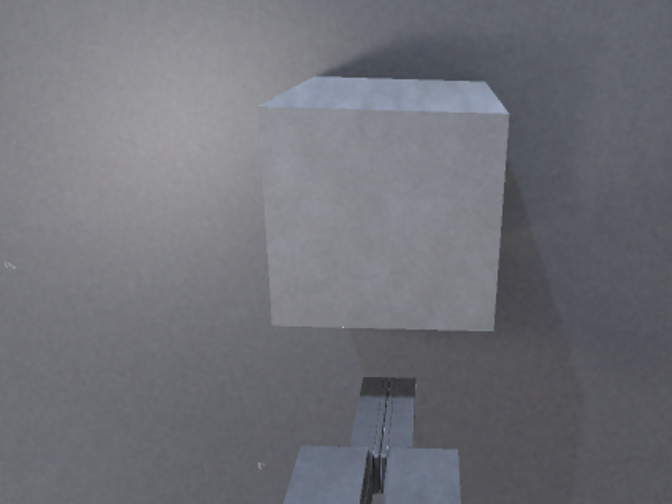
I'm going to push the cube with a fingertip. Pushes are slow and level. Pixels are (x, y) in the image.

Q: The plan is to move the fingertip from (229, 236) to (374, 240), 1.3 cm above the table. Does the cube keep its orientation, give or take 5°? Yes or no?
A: No
